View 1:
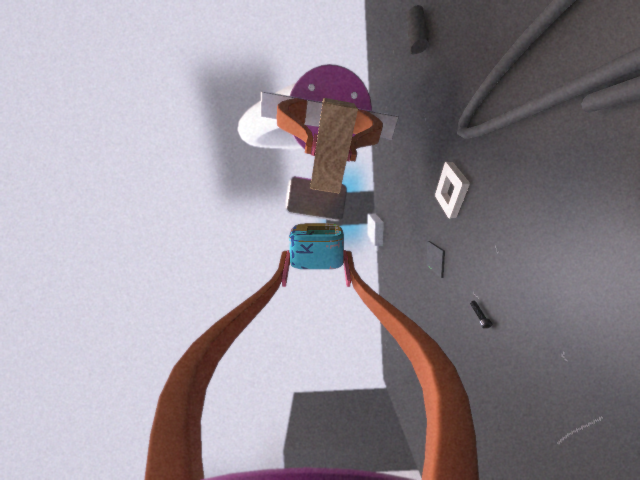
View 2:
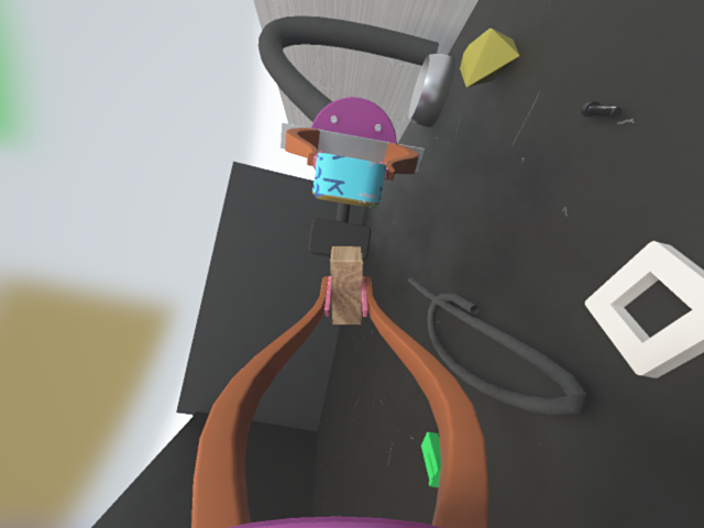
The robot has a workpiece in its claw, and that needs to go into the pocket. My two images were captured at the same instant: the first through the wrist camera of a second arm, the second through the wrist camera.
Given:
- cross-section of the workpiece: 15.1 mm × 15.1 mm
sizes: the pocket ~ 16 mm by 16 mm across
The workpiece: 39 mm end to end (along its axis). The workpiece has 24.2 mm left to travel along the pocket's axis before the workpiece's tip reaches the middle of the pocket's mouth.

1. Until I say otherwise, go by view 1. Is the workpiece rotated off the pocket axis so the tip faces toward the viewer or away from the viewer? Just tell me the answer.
Away
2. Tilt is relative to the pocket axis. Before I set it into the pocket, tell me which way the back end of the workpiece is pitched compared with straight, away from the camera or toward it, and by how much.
Toward the camera by 14.6°
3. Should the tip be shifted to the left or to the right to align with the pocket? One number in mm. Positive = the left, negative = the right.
1.8
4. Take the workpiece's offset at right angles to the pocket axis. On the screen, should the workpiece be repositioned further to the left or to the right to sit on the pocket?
It should be repositioned further to the left.
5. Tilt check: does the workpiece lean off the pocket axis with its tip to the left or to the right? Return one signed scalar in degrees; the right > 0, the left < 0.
-9.2
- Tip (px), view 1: [324, 185]
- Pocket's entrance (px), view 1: [321, 229]
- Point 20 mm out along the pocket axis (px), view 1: [321, 193]
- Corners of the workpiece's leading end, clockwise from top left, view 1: [312, 178], [337, 182], [338, 193], [311, 189]
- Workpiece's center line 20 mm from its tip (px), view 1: [331, 147]
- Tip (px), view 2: [346, 253]
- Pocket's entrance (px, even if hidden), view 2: [351, 202]
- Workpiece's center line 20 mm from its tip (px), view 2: [346, 286]
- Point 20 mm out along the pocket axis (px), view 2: [344, 244]
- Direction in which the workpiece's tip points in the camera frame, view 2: [0.01, -0.86, -0.50]
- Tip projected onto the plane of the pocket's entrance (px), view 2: [355, 203]
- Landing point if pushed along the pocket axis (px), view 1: [324, 229]
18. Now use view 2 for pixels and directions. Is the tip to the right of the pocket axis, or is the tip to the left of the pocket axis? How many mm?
1.8 mm right
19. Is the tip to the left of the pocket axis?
No
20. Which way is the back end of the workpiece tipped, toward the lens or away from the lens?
Away from the lens
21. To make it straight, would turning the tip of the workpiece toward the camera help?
No
